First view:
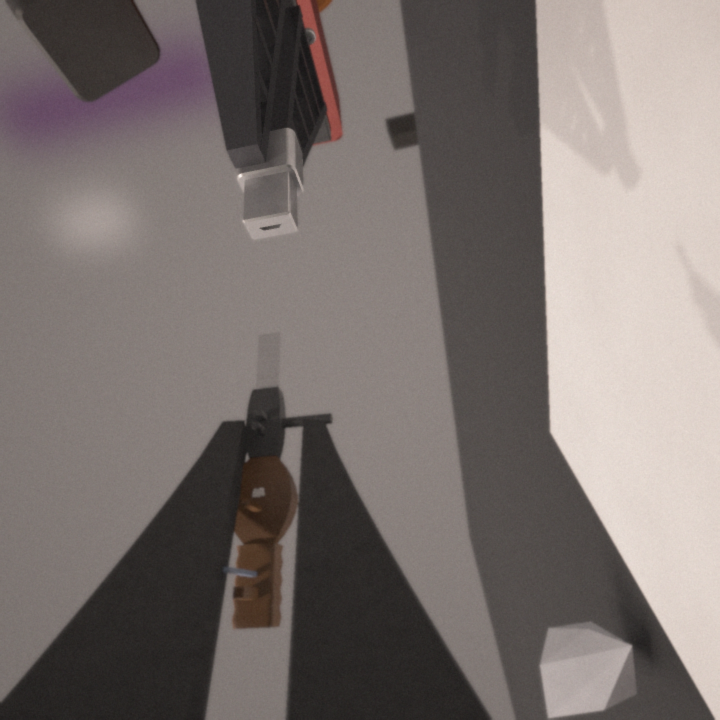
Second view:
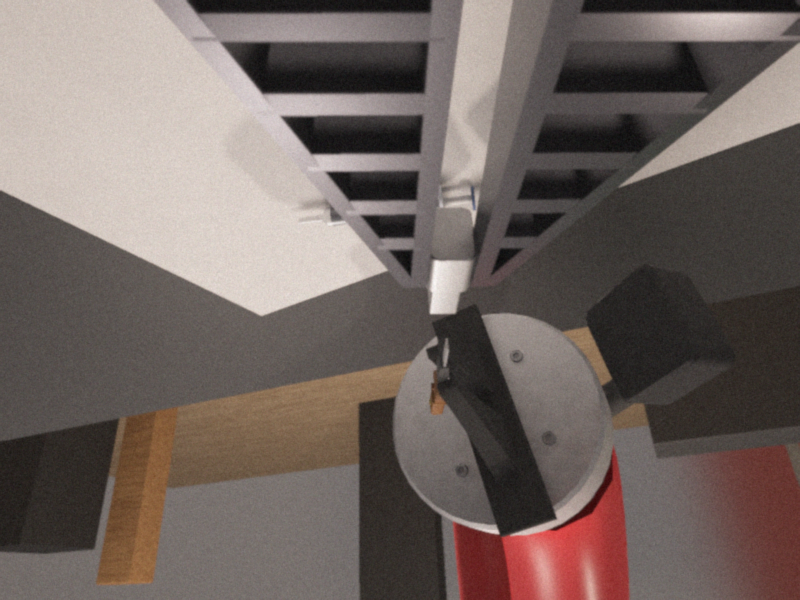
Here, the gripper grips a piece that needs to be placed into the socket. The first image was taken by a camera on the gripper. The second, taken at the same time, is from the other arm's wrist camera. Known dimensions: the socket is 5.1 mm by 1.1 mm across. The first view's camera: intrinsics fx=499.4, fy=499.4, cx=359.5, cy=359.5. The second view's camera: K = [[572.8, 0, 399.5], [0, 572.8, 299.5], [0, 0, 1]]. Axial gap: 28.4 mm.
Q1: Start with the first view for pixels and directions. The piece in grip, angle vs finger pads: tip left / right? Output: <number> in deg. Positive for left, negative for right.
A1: 0

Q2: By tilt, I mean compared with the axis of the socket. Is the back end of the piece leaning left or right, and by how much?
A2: Left, 2°

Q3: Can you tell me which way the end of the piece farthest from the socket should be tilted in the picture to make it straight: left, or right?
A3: Right

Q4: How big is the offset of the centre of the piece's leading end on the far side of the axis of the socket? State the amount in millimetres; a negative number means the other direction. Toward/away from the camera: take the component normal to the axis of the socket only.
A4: -4.1

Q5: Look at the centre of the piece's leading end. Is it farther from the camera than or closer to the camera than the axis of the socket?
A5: Closer
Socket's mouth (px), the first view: (270, 227)
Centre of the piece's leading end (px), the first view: (270, 334)
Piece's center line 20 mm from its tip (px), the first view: (265, 444)
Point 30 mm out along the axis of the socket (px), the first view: (270, 353)
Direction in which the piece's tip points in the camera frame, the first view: [-0.04, -0.89, 0.45]
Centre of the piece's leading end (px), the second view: (447, 343)
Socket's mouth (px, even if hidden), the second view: (441, 295)
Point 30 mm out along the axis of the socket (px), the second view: (433, 351)
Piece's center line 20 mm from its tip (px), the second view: (441, 374)
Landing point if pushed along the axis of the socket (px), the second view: (457, 289)
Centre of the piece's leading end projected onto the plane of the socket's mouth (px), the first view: (270, 213)

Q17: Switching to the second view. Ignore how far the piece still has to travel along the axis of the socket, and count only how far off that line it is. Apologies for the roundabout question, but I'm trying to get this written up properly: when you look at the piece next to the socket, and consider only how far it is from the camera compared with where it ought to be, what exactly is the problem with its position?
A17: It's too far from the camera
